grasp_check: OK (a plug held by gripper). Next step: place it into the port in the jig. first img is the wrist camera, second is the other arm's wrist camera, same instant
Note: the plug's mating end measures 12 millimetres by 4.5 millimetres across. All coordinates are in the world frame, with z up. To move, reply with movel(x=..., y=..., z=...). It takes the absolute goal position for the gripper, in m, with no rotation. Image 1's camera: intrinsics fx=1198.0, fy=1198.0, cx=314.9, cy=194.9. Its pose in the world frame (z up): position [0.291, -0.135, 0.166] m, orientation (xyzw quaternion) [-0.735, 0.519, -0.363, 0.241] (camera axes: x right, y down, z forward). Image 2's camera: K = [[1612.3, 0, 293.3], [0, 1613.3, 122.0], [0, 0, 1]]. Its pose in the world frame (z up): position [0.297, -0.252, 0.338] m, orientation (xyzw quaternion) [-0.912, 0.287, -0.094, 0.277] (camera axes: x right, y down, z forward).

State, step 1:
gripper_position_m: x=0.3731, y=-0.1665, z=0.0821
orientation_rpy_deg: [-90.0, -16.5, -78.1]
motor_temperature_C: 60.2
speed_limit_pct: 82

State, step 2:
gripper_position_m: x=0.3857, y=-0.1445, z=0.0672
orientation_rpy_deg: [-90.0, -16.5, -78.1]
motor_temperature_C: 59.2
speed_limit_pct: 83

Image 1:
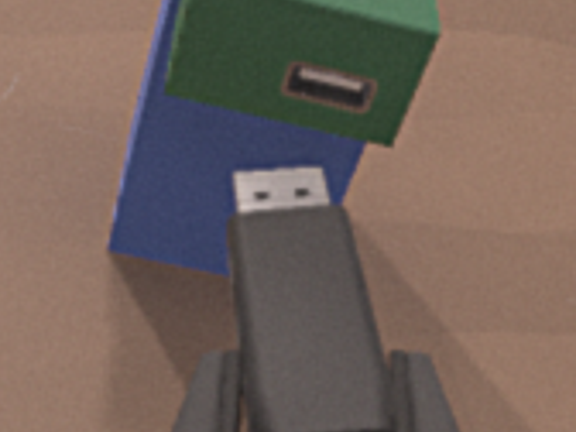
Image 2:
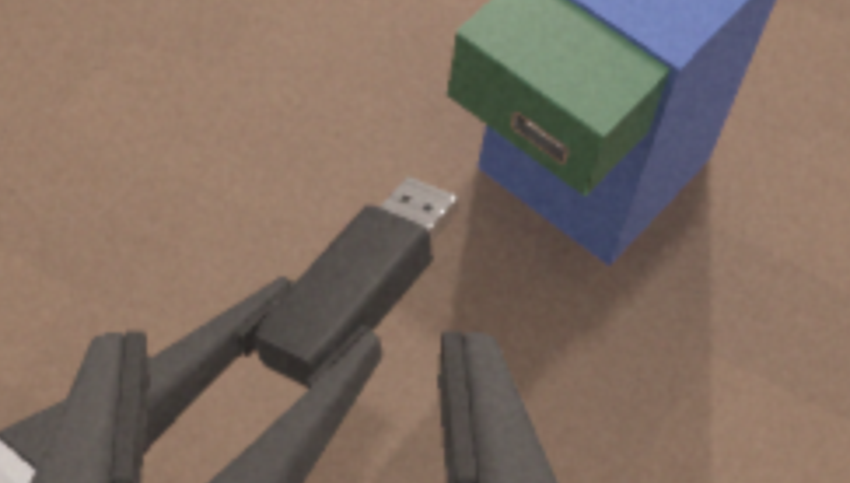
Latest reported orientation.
[-90.0, -16.5, -78.1]
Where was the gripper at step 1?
x=0.3731, y=-0.1665, z=0.0821
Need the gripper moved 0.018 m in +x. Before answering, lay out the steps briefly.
Now at x=0.3857, y=-0.1445, z=0.0672
Move by x=0.0180, y=0.0000, z=0.0000
x: 0.3857 + 0.0180 = 0.4037
y: -0.1445 + 0.0000 = -0.1445
z: 0.0672 + 0.0000 = 0.0672
Answer: movel(x=0.4037, y=-0.1445, z=0.0672)
